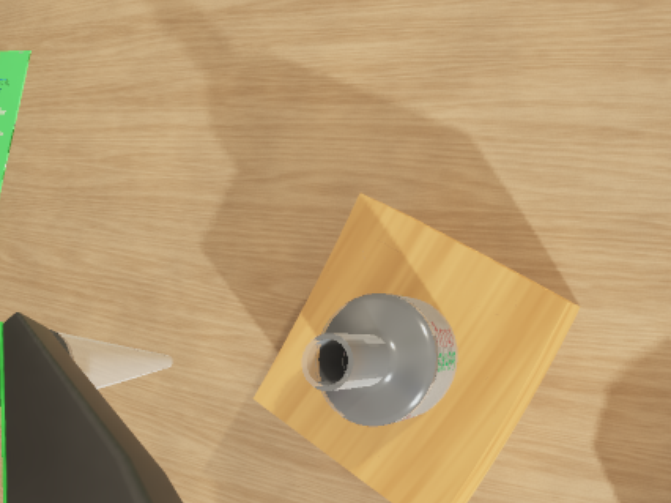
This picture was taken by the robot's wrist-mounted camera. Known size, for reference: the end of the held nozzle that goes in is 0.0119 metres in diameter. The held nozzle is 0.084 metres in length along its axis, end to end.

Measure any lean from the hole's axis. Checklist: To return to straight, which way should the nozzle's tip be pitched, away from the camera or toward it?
The tip should be pitched 4° away from the camera.
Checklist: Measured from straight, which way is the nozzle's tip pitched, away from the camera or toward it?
The tip is pitched 4° toward the camera.
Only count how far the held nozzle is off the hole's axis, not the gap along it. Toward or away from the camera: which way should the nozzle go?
Away from the camera
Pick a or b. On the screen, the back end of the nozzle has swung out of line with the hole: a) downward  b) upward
a
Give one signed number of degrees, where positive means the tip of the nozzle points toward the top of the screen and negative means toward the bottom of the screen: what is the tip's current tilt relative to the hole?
2
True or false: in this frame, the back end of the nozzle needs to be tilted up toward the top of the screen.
True
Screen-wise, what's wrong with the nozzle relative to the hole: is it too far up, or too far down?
It's too far up on the screen.
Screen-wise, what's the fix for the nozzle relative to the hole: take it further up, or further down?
Take it further down on the screen.
